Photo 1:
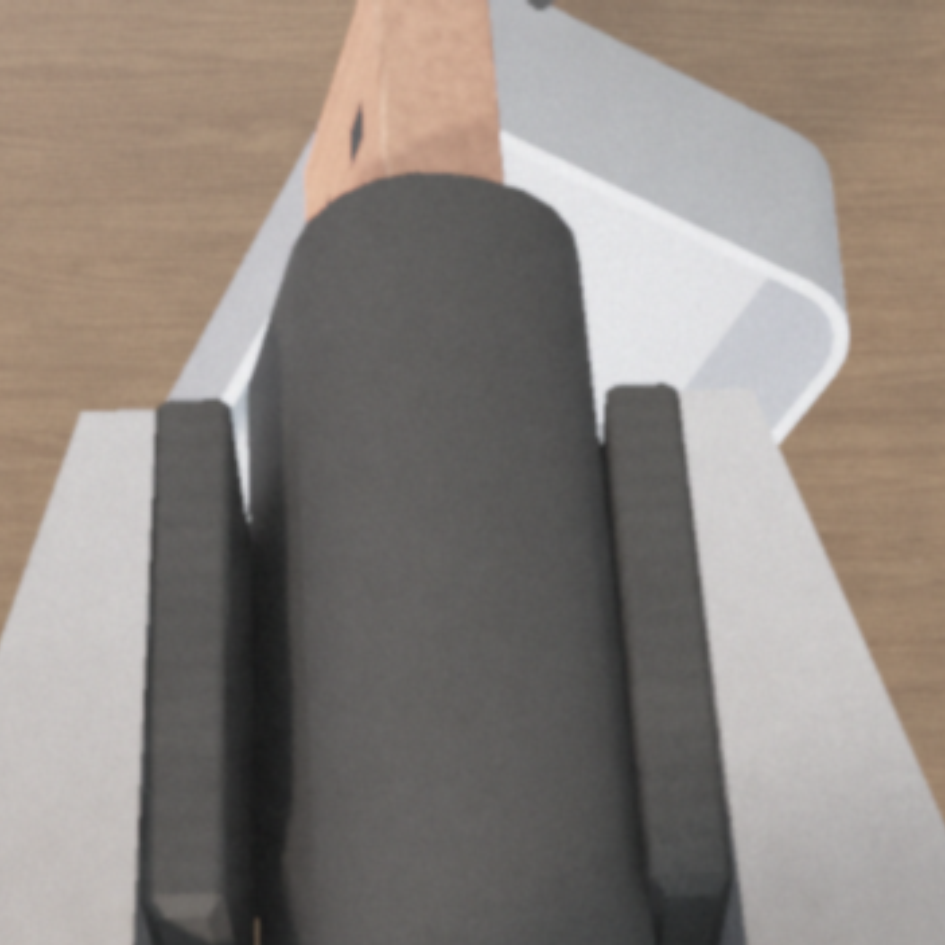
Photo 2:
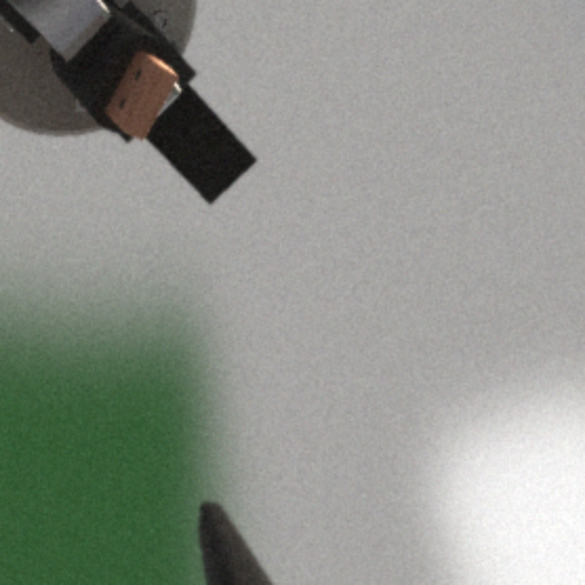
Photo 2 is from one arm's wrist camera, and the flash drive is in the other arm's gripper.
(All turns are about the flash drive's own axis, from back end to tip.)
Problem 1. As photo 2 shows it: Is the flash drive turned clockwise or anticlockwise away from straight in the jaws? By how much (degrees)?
Anticlockwise, 16 degrees
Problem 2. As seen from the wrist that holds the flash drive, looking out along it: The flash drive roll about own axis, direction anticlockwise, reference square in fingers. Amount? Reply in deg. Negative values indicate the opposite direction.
-16
